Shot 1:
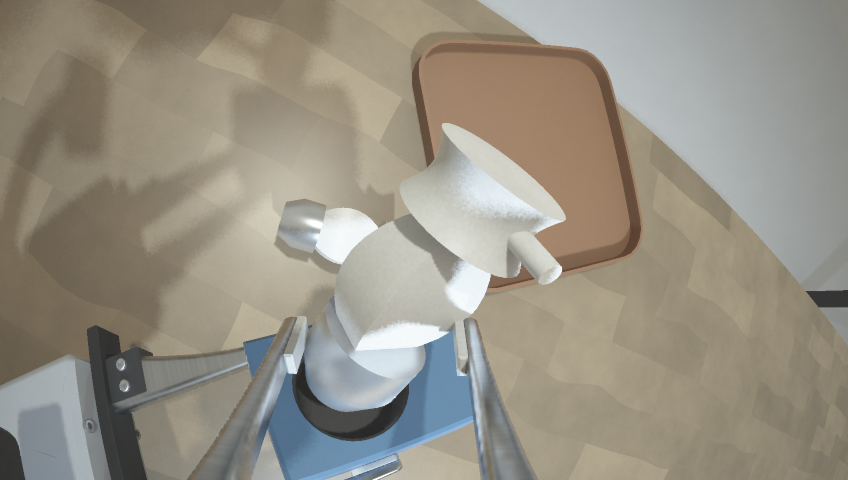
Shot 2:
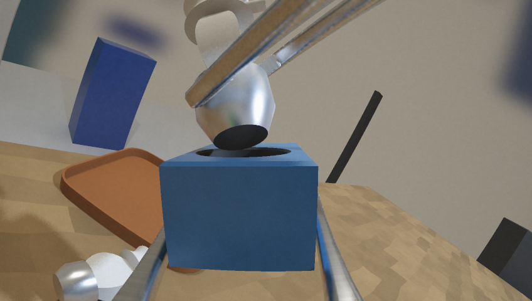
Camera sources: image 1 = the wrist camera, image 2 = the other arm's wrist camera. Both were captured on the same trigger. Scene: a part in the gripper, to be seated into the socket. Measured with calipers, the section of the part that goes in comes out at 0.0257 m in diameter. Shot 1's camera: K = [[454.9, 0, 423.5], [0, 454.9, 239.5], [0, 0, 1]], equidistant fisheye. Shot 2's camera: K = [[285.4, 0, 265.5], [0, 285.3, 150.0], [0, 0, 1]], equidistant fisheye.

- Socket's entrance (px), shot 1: [351, 383]
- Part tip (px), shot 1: [336, 383]
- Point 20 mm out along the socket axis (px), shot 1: [363, 359]
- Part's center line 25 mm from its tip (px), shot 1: [388, 318]
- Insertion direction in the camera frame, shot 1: [-0.28, 0.54, 0.79]
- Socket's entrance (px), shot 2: [243, 151]
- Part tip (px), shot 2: [240, 138]
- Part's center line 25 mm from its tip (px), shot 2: [228, 74]
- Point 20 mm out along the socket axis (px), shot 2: [242, 89]
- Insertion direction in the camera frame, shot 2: [0.01, 0.99, 0.10]
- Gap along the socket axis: 4.4 mm
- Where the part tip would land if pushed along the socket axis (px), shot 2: [241, 153]
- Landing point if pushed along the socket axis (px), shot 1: [335, 387]
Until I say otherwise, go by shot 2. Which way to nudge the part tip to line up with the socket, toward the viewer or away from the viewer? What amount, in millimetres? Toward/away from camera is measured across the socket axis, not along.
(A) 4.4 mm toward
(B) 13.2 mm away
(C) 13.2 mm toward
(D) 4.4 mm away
D
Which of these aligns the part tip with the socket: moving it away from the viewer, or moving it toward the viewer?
Away
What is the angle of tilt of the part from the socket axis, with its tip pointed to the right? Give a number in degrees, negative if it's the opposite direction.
9
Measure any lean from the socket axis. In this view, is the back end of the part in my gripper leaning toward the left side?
Yes
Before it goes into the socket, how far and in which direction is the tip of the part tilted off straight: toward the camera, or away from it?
29° toward the camera
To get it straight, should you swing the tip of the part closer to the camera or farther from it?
farther
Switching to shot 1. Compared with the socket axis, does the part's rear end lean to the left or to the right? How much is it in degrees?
11° right
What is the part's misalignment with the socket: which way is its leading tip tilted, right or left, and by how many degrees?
Left, 11 degrees
